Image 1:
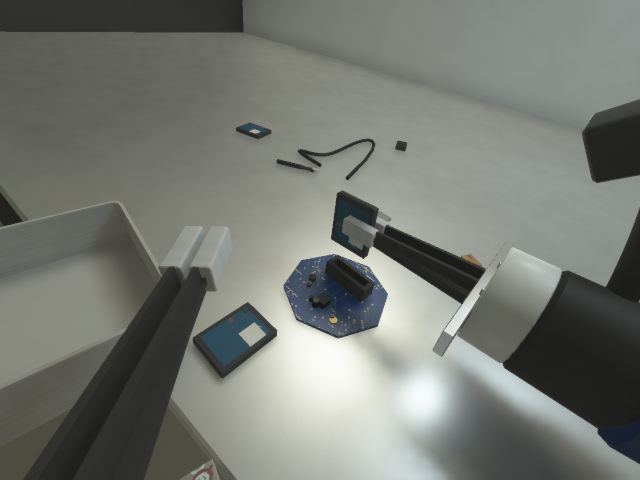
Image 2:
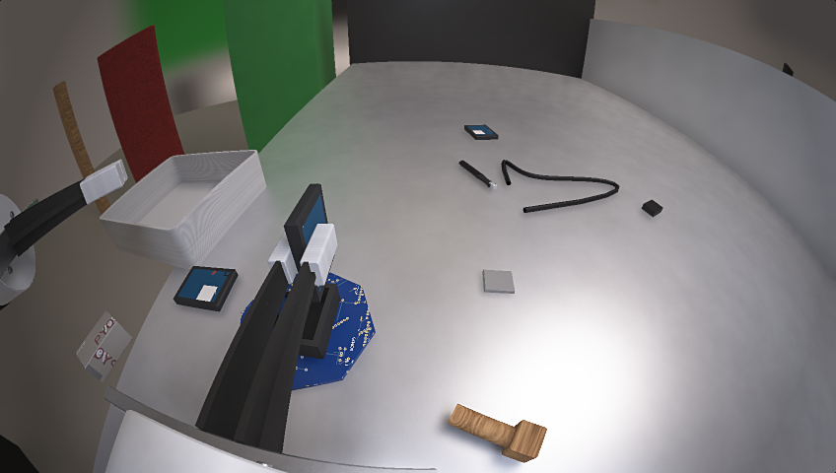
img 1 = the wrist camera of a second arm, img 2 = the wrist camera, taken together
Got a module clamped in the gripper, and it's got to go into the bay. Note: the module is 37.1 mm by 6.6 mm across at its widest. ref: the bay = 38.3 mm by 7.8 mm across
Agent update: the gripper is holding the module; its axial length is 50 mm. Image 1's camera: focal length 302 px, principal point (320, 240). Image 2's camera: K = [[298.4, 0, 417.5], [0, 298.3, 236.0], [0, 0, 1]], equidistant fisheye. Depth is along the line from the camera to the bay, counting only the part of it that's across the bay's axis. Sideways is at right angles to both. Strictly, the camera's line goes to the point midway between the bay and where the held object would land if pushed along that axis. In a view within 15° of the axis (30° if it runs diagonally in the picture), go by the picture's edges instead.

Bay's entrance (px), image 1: (350, 271)
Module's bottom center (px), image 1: (348, 248)
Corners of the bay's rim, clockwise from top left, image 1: (332, 261), (337, 258), (369, 282), (364, 286)
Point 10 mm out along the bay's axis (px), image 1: (352, 263)
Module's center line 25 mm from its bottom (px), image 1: (352, 225)
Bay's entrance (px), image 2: (315, 311)
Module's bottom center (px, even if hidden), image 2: (322, 278)
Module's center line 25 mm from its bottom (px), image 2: (313, 243)
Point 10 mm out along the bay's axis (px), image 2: (311, 301)
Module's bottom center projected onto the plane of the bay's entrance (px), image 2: (328, 297)
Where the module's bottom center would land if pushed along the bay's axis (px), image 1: (345, 262)
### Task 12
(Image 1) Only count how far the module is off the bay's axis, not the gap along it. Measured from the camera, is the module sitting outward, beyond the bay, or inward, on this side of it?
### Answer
Outward
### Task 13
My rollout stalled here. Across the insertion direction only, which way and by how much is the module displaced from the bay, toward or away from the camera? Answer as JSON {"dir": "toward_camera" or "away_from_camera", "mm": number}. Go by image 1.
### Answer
{"dir": "away_from_camera", "mm": 10.6}
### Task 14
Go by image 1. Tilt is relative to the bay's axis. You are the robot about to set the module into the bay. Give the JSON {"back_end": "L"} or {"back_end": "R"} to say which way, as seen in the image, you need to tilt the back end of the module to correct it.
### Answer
{"back_end": "R"}
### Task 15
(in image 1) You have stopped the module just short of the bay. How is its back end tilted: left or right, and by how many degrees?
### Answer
Left, 3°
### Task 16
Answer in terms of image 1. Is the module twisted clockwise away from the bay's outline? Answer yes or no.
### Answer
No
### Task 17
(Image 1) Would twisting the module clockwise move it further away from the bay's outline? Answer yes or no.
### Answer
No
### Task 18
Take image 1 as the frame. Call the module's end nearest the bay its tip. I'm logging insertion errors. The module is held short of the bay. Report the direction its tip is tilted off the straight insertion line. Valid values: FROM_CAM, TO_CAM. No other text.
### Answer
TO_CAM
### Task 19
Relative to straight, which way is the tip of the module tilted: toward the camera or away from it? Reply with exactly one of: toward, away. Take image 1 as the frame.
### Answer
toward
